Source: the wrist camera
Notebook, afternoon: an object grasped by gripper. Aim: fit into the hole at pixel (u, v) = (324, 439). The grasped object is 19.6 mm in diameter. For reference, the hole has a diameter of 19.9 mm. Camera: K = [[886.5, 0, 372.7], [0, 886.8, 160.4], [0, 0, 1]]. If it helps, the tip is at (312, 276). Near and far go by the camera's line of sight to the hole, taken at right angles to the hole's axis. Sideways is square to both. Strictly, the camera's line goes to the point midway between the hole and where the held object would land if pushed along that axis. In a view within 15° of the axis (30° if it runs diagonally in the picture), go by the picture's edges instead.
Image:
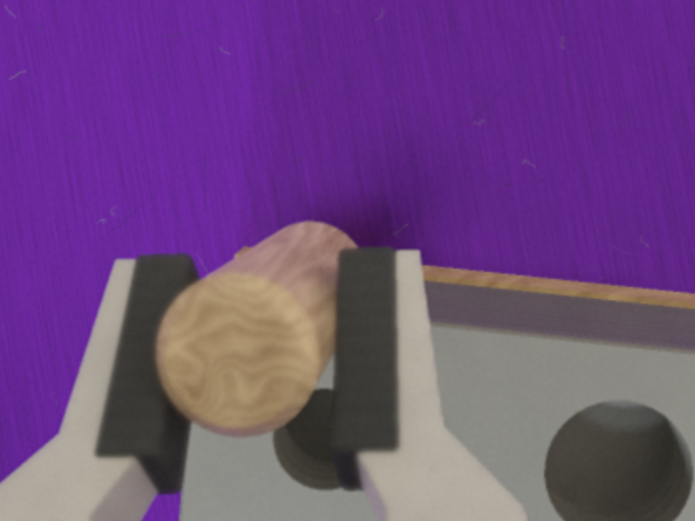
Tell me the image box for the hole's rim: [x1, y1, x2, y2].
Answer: [273, 388, 376, 490]

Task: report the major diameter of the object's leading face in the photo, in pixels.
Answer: 92 px

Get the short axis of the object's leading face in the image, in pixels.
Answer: 90 px

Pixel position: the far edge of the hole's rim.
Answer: (306, 486)

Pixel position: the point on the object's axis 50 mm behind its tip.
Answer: (240, 351)

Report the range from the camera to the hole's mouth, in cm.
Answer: 17.8 cm

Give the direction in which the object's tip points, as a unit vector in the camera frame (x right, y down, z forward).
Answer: [0.10, -0.05, 0.99]

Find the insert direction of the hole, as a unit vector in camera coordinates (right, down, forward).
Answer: [0.04, -0.05, 1.00]

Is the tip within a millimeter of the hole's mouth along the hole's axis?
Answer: No

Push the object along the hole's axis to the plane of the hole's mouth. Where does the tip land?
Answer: (319, 264)

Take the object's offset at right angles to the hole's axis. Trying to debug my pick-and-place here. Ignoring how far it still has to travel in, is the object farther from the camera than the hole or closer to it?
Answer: Closer

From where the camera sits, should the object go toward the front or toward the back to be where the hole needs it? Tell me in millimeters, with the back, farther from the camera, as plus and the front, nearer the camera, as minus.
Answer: +31.3 mm

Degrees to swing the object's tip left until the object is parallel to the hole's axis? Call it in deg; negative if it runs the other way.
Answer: 3

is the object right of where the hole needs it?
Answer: no

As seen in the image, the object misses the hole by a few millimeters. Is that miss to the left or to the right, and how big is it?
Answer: To the left, 12.6 mm
